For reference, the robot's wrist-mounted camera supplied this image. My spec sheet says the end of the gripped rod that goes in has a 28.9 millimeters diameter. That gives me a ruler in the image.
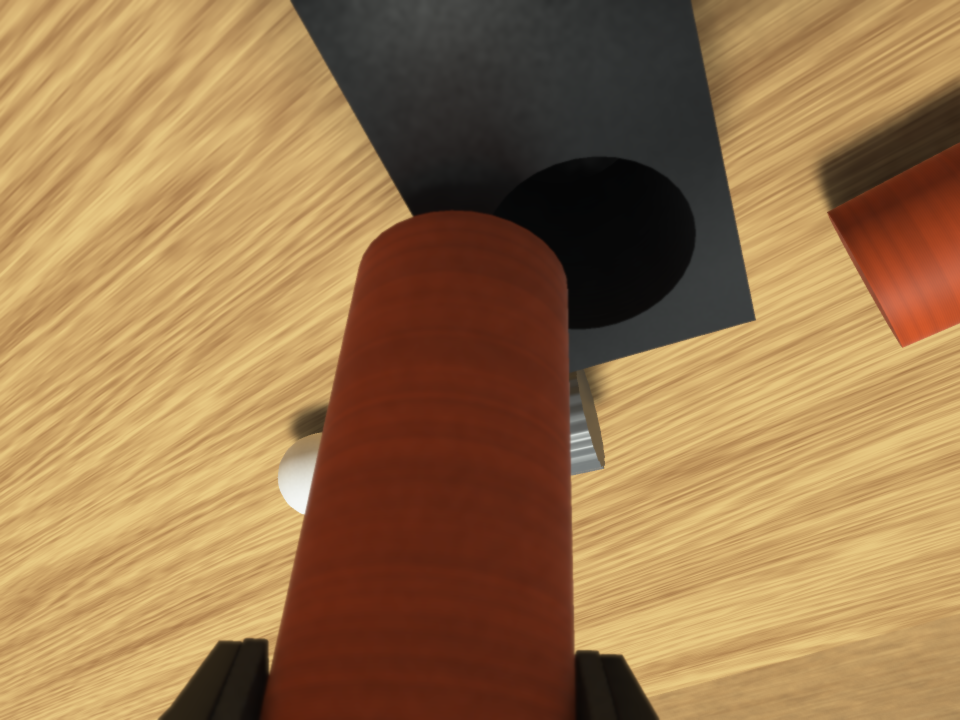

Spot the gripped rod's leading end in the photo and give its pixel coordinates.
[462, 291]
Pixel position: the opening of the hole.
[588, 251]
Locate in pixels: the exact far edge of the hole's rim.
[588, 329]
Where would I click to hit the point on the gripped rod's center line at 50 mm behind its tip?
[425, 669]
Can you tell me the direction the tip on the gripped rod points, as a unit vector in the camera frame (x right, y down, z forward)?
[0.06, -0.79, 0.61]
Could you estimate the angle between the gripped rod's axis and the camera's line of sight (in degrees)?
47 deg
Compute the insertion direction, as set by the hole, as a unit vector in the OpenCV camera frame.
[0.00, -0.71, 0.71]
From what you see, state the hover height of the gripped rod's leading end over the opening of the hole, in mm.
4.2 mm
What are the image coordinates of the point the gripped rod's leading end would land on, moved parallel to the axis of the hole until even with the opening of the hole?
[462, 272]
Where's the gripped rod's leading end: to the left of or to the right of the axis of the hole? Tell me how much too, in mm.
left, 17.8 mm
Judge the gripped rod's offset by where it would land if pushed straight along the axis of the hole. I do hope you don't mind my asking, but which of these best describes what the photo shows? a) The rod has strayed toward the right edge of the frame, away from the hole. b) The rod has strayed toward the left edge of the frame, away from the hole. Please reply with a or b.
b
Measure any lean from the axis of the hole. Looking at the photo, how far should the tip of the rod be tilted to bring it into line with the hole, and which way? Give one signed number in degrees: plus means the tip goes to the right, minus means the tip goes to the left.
-4°
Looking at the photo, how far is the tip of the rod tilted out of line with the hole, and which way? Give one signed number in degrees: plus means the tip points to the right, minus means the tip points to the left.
4°
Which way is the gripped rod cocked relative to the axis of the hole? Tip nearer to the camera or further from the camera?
nearer
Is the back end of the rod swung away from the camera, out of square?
Yes
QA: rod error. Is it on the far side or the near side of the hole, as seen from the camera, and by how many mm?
Far side, 1.7 mm
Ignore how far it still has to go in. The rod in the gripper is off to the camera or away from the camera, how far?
Away from the camera, 1.7 mm.
